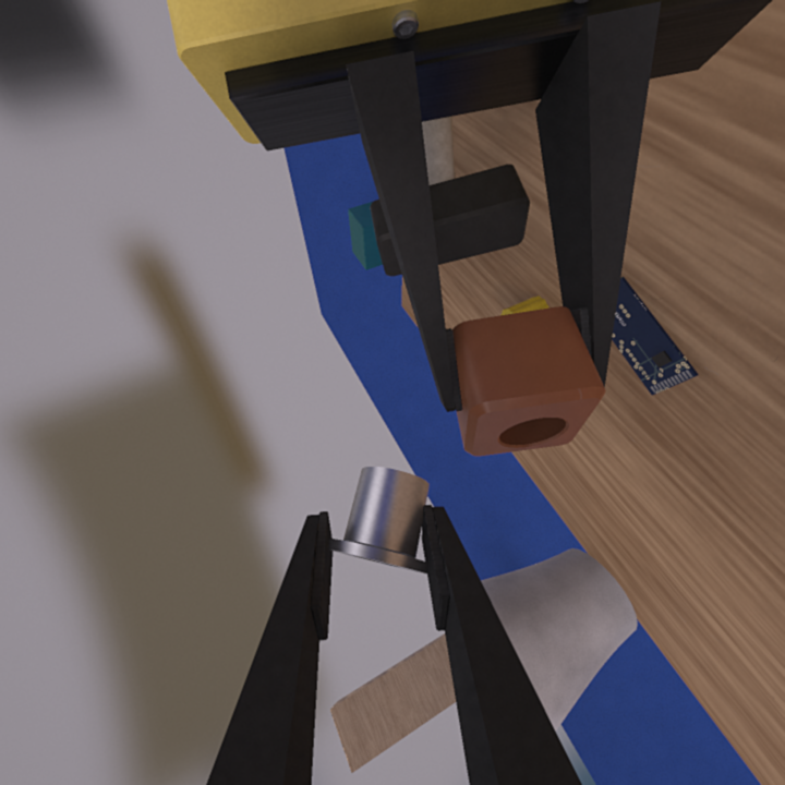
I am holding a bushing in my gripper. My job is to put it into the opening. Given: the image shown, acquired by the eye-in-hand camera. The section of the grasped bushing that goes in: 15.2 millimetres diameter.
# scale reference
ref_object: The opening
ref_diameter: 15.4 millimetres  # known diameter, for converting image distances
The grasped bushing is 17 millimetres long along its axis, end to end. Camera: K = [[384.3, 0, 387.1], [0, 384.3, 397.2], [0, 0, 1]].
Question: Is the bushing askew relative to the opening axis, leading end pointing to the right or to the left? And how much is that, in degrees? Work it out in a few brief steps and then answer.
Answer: Leading end at (395, 478)
10 mm back along its center line: (384, 524)
If it were straight, that would be at (400, 524)
The difference has a component of 15.5 px to the left
At about 4.72 px/mm, that's 15.5 / 4.72 = 3.3 mm
Its tail end leans asin(3.3 / 10) = 19° that way, so its leading end points to the right
Answer: 19° right
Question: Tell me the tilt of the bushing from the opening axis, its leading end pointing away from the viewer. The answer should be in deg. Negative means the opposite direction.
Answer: -2
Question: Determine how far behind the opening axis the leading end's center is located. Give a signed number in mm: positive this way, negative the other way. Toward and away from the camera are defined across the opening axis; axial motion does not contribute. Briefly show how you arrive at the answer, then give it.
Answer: Leading end at (395, 478), opening at (532, 433)
Gap along the axis ≈ 8.4 mm
Pushed straight in, it lands at (391, 442)
Its miss has a component of 16.9 px toward the viewer
Scale that way ≈ 1.69 px/mm
Offset = 16.9 / 1.69 = 10.0 mm
Answer: -10.0
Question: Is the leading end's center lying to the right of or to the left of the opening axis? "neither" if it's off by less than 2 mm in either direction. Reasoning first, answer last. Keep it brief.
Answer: Leading end at (395, 478), opening at (532, 433)
Gap along the axis ≈ 8.4 mm
Pushed straight in, it lands at (391, 442)
Its miss has a component of 140.2 px to the left
Scale that way ≈ 4.34 px/mm
Offset = 140.2 / 4.34 = 32.3 mm
Answer: left
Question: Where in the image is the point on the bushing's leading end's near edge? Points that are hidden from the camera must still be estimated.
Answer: (386, 467)
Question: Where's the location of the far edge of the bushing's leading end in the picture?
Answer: (402, 486)
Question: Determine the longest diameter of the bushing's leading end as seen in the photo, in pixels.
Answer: 69
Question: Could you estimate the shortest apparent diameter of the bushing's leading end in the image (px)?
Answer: 15
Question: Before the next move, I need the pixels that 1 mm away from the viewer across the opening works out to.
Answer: 1.7
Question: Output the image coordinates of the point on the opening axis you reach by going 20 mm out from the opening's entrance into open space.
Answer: (559, 519)
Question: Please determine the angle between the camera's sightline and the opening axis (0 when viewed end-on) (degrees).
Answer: 68
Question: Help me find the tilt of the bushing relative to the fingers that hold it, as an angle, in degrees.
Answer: 36
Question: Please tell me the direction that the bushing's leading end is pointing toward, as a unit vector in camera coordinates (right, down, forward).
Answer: [0.22, -0.89, 0.40]
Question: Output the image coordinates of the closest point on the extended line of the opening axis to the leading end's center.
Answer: (543, 467)
